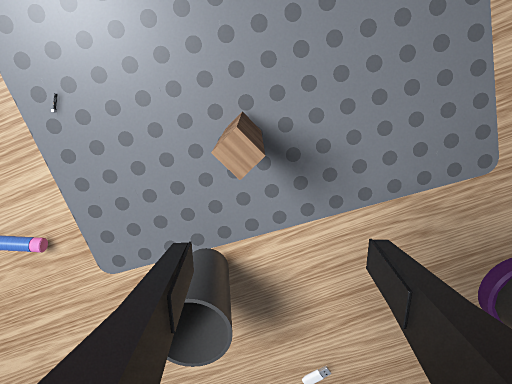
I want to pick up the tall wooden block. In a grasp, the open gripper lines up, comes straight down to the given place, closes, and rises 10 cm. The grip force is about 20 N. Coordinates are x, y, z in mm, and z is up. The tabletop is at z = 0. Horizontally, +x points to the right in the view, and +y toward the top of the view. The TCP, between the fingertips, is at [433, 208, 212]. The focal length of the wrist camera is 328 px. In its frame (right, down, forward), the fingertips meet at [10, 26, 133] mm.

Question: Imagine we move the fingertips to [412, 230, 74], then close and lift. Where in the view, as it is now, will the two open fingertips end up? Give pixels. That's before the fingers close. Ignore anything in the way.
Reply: [195, 142] and [285, 141]

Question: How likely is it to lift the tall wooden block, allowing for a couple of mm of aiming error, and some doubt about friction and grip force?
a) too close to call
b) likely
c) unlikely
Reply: b
